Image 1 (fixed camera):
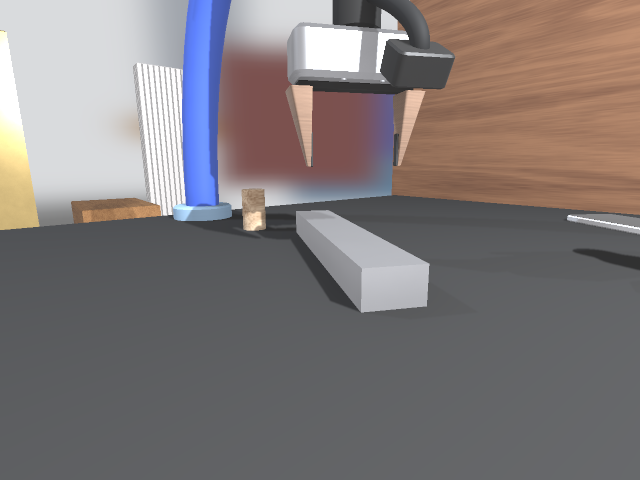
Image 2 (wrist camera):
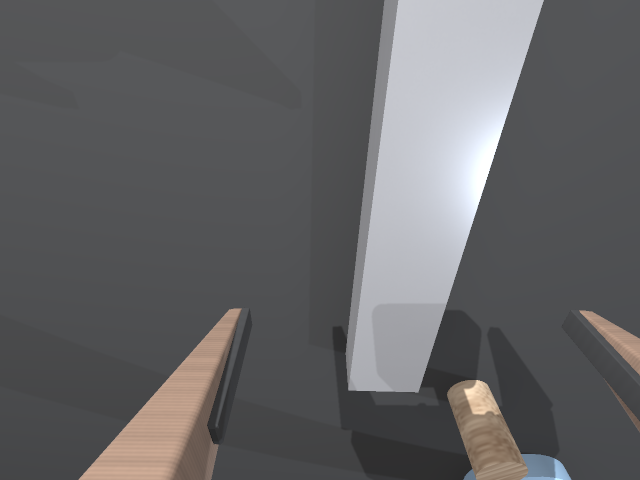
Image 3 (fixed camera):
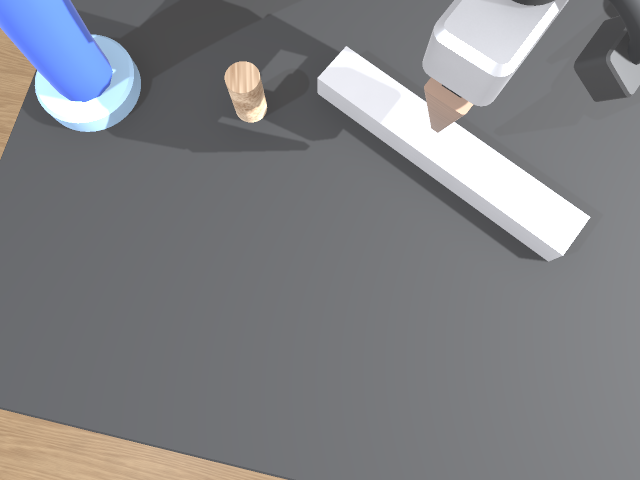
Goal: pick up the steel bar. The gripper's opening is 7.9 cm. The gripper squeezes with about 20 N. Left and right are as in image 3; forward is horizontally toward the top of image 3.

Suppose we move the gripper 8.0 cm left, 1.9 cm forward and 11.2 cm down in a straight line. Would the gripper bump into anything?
Yes.
